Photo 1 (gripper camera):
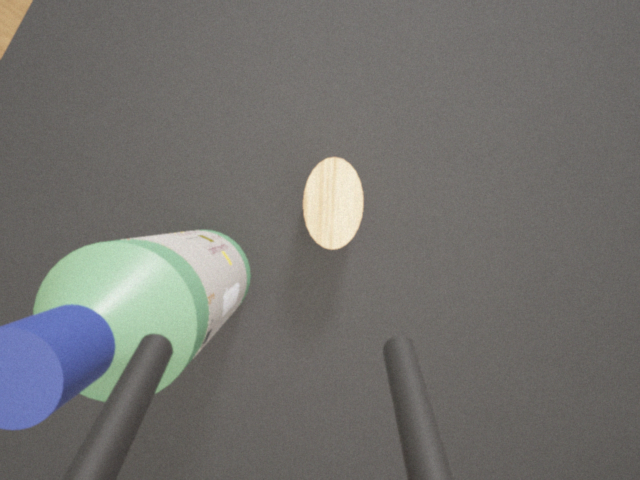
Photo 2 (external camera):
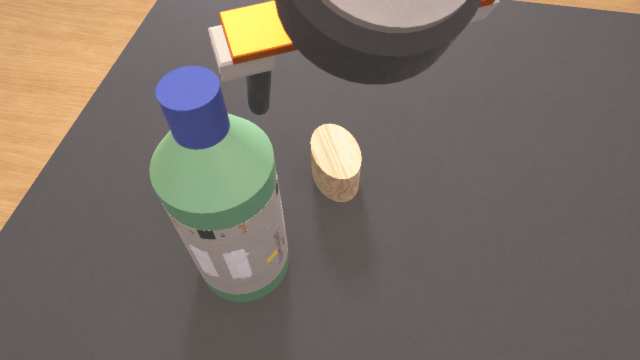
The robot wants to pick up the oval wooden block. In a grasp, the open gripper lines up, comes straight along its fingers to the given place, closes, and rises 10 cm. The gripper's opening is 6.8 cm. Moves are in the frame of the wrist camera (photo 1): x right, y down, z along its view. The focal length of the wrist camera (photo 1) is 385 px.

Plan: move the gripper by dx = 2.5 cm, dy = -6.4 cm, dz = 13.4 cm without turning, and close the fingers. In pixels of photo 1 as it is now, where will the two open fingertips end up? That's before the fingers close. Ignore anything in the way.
(287, 195) and (387, 196)

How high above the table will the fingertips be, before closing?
1.6 cm

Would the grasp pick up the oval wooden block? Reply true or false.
true

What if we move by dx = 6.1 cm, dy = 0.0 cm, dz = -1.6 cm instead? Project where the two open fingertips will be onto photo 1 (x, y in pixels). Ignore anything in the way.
(365, 357) and (601, 360)

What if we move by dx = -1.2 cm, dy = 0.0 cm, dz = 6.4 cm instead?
(200, 308) and (337, 309)
